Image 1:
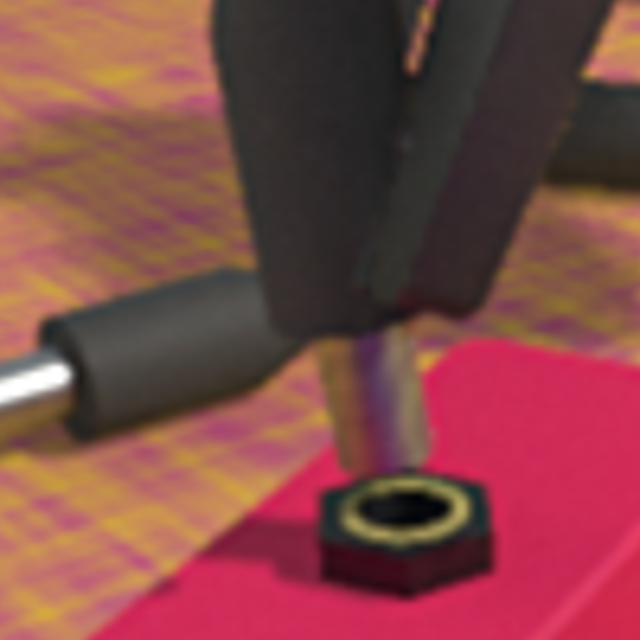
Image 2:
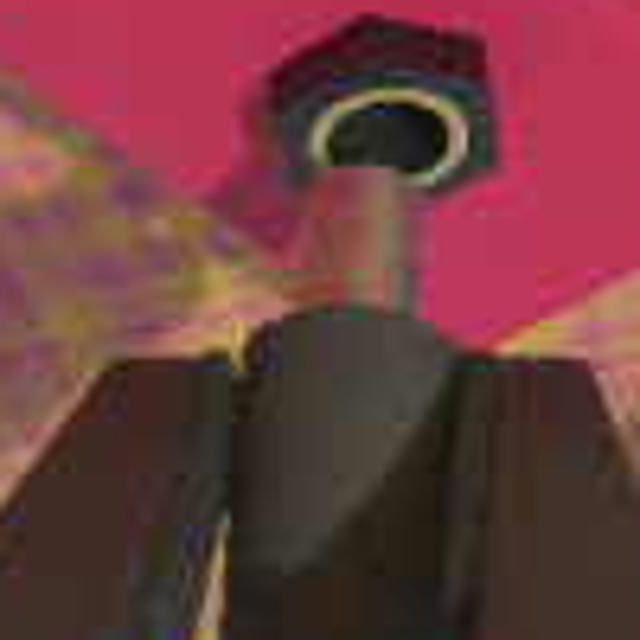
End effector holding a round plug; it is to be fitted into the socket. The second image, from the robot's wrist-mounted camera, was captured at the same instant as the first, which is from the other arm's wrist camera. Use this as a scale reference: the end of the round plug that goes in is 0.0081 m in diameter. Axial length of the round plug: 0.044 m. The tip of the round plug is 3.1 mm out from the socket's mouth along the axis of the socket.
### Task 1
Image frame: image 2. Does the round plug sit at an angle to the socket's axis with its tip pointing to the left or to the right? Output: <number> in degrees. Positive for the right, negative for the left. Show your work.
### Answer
Tip at (366, 184)
30 mm back along its center line: (341, 590)
If it were straight, that would be at (404, 567)
The difference has a component of 65.6 px to the left
At about 16.49 px/mm, that's 65.6 / 16.49 = 4.0 mm
Its tail end leans asin(4.0 / 30) = 8° that way, so its tip points to the right
So: 8

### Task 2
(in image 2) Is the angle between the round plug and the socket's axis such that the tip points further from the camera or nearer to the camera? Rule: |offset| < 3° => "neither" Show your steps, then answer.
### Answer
Tip at (366, 184)
30 mm back along its center line: (341, 590)
If it were straight, that would be at (404, 567)
The difference has a component of 22.7 px further from the camera
At about 8.69 px/mm, that's 22.7 / 8.69 = 2.6 mm
Its tail end leans asin(2.6 / 30) = 5° that way, so its tip points nearer to the camera
So: Nearer

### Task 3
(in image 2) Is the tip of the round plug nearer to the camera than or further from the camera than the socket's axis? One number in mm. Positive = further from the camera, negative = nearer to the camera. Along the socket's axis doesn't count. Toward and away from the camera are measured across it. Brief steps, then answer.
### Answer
Image 2: tip at (366, 184), socket at (388, 141)
Image 1: tip at (388, 469), socket at (404, 509)
Let g be the gap along the axis, d the offset away from image 2's camera, and s the offset to the right in image 2
s ≈ -1.8 mm
In image 2 it looks 2.7 mm out along the axis: 0.76 g + 0.65 d = 2.7
In image 1 it looks 3.4 mm out along the axis: 0.89 g - 0.2 d - 0.41 s = 3.4
Solving: g = 3.1 mm, d = 0.5 mm
So: 0.5
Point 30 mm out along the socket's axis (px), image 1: (391, 154)
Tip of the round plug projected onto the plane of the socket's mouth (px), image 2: (363, 149)
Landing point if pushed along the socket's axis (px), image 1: (389, 503)

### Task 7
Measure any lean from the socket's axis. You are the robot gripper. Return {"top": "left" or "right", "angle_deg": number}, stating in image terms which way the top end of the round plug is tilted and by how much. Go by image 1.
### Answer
{"top": "left", "angle_deg": 8}

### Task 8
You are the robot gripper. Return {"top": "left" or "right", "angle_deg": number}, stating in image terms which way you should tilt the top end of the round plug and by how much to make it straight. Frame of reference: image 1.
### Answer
{"top": "right", "angle_deg": 8}
